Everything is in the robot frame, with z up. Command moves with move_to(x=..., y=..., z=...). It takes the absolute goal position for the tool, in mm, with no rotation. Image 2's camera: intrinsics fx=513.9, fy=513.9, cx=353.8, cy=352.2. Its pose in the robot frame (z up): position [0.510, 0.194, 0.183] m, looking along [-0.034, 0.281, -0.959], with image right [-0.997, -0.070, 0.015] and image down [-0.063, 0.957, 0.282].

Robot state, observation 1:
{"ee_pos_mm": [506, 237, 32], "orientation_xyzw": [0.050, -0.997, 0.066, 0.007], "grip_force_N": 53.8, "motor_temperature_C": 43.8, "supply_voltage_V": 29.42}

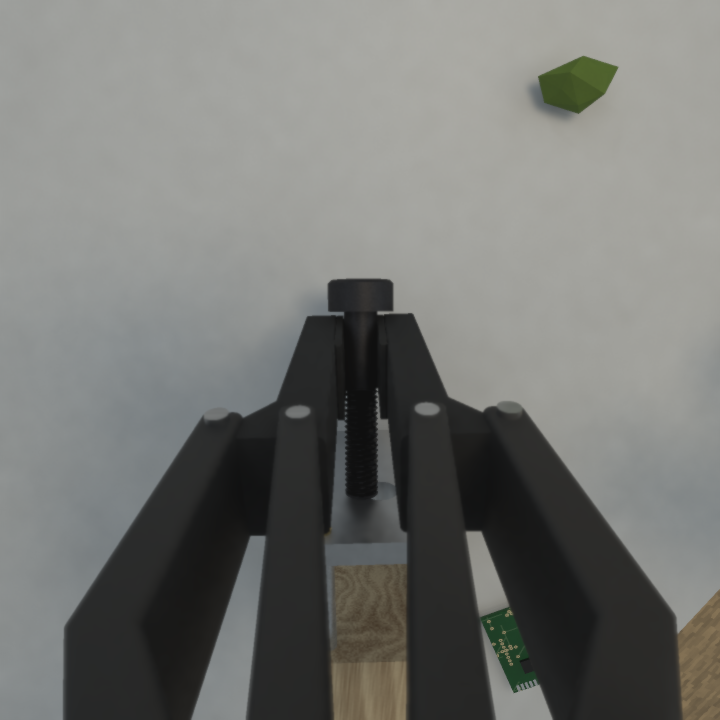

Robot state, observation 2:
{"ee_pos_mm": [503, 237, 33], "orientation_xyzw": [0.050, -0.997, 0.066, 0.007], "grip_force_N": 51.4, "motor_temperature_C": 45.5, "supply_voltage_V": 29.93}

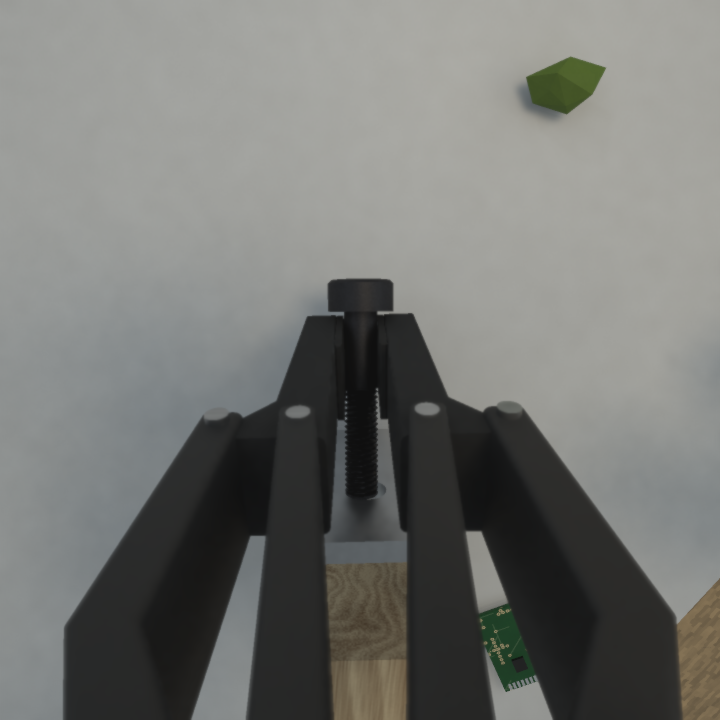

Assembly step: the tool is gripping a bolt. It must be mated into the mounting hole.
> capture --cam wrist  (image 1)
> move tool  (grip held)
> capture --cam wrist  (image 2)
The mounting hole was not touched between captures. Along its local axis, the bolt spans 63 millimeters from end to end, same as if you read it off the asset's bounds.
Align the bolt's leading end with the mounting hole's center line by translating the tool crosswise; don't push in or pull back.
move_to(x=501, y=237, z=29)
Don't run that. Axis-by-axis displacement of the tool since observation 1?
[-3, 0, 1]
